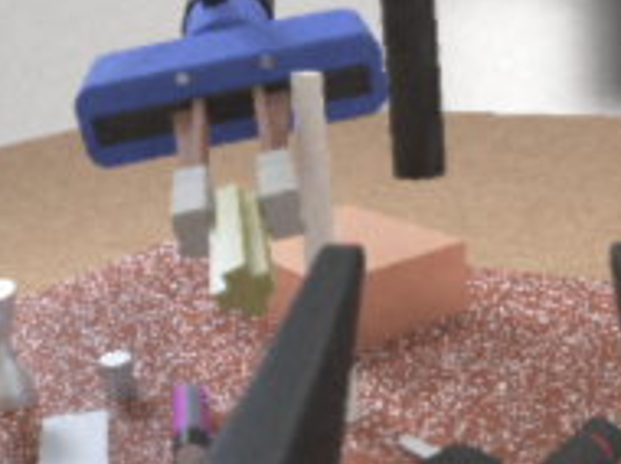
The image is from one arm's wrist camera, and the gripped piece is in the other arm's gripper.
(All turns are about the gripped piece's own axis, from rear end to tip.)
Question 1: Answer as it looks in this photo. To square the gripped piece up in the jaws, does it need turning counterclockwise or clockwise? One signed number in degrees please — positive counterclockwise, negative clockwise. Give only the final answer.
-12

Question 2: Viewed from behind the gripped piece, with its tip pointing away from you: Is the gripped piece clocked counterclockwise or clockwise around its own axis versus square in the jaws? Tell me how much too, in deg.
12 deg clockwise

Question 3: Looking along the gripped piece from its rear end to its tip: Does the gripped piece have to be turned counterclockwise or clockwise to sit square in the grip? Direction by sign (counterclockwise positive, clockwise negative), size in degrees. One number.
12

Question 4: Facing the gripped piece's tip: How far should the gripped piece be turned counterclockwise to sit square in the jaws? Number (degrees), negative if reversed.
-12
